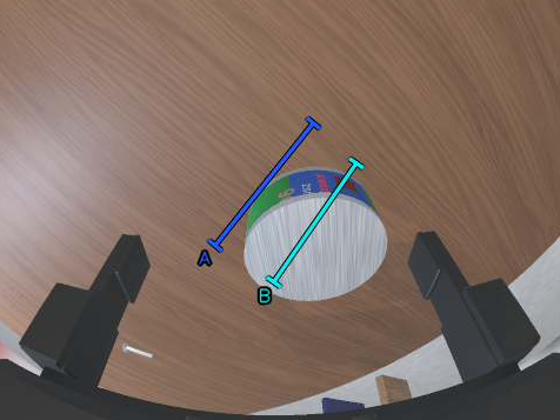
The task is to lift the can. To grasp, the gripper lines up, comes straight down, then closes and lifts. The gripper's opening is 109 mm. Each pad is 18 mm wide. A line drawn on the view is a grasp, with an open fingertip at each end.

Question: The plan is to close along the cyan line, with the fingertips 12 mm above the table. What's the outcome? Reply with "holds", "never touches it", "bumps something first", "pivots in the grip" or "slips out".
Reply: holds
